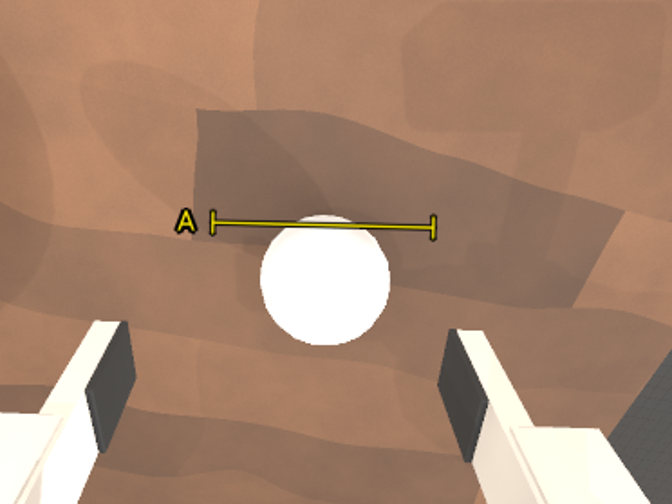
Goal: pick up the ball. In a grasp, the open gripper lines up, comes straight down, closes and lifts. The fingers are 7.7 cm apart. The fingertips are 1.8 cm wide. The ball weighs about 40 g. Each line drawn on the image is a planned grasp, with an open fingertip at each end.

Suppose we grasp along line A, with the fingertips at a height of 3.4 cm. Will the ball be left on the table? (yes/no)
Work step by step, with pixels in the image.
Open fingertips: (212, 222) and (433, 227)
Way in: clear.
The fingers overlap it by 0.7 cm from their tips.
They only catch its edge, so the first finger pushes it aside.
Answer: yes
